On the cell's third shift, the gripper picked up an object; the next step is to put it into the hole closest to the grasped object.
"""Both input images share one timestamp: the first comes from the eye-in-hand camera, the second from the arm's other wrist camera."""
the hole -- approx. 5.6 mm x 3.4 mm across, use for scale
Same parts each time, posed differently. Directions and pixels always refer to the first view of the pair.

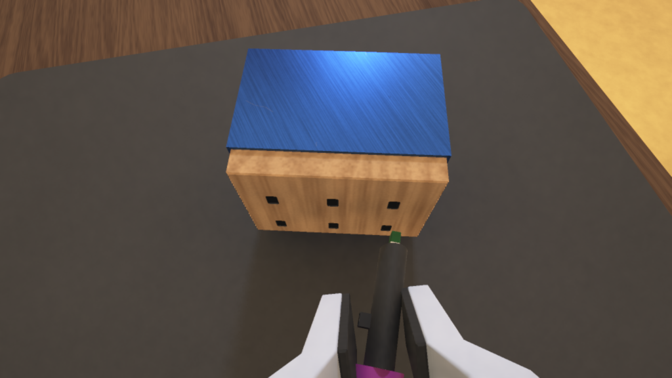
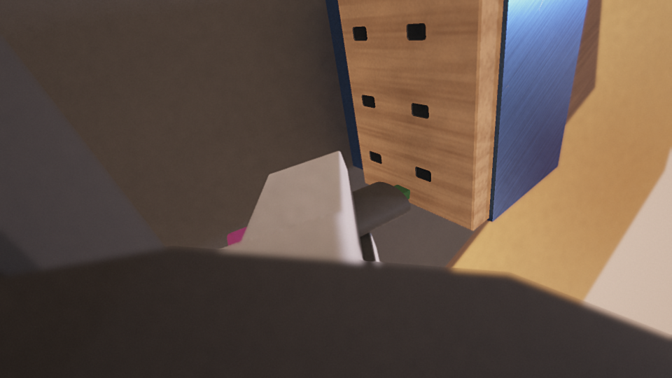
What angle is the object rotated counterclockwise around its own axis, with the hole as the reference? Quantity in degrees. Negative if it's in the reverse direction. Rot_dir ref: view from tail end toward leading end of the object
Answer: -1.5

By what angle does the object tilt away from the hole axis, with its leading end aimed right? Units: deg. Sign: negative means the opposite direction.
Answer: 8.0

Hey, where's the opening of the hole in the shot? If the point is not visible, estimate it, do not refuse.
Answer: (393, 205)

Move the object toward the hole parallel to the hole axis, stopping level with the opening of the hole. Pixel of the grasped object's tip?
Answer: (394, 203)

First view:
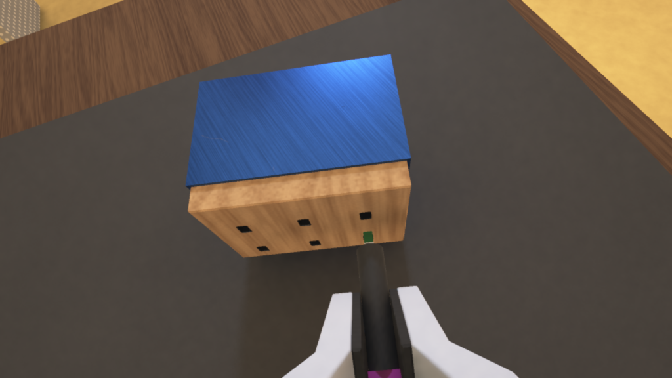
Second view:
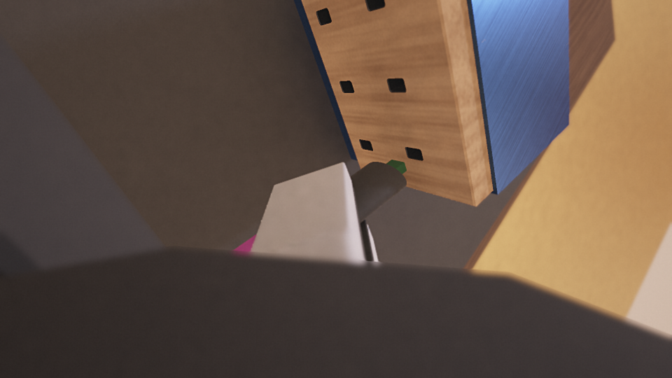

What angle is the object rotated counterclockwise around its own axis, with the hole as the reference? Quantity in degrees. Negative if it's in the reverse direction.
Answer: 0.0

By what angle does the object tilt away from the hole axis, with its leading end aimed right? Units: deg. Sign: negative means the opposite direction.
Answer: 0.0

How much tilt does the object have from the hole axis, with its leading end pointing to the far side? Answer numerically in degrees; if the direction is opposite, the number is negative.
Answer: 0.0

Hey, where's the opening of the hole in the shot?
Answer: (365, 215)

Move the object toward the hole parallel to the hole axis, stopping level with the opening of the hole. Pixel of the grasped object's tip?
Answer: (365, 215)

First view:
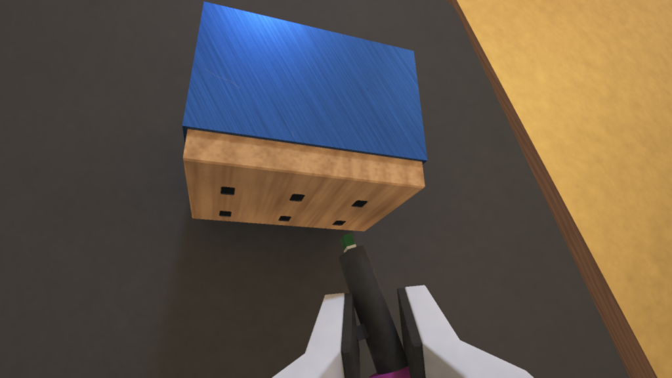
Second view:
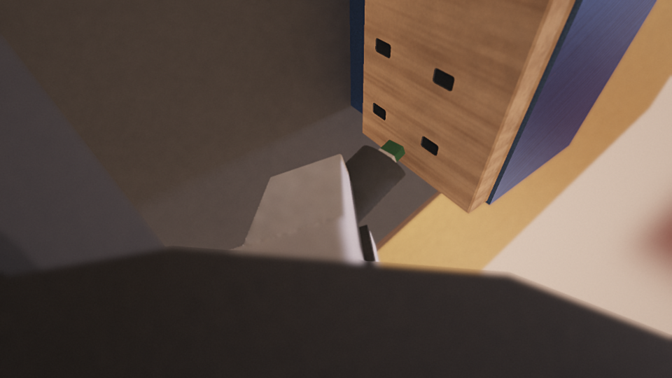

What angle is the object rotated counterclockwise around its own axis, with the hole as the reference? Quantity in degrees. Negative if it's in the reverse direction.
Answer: 7.3

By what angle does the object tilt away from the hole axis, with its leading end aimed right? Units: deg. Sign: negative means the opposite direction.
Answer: -17.8

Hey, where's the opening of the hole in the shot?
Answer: (359, 203)

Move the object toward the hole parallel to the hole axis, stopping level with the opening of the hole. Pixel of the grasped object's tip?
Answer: (344, 204)

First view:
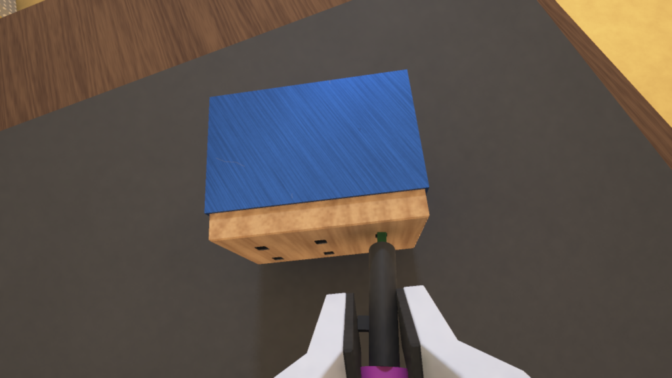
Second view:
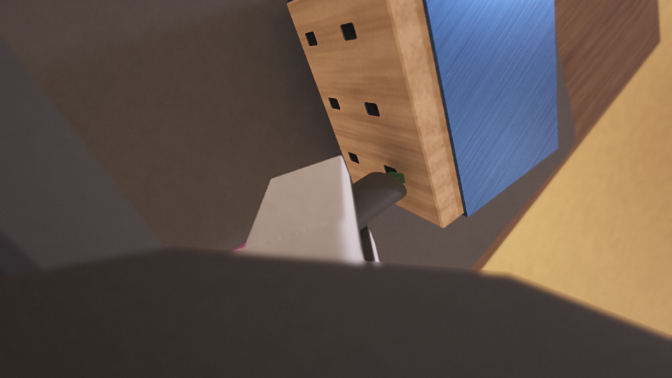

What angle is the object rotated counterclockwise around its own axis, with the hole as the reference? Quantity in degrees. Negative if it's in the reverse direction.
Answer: 0.0

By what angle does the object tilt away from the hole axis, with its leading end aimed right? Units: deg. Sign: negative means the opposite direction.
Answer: 5.9

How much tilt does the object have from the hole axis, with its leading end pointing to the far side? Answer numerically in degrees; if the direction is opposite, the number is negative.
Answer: 11.7

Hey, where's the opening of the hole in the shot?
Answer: (381, 235)

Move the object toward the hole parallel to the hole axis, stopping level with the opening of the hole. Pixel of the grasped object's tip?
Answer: (381, 232)

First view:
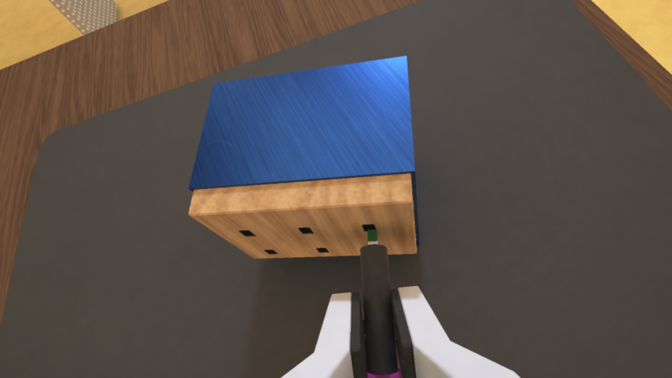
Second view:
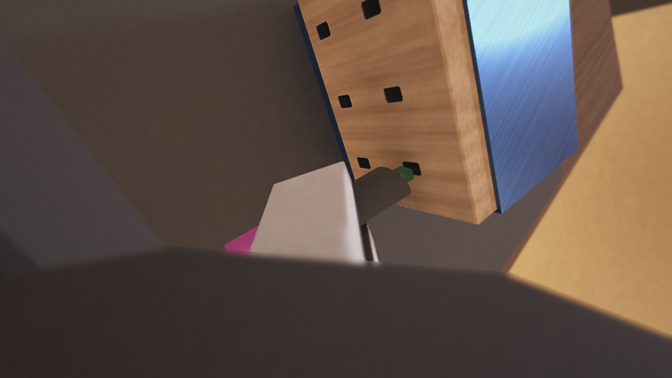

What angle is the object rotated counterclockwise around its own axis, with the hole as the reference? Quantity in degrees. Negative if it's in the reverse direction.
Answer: -5.8

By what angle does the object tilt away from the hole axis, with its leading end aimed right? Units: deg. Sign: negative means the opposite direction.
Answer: -3.5

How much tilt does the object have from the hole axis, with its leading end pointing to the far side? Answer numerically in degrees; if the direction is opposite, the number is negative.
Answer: -6.3

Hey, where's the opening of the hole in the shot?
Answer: (369, 227)

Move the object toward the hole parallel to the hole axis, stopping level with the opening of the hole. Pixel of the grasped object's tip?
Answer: (372, 229)
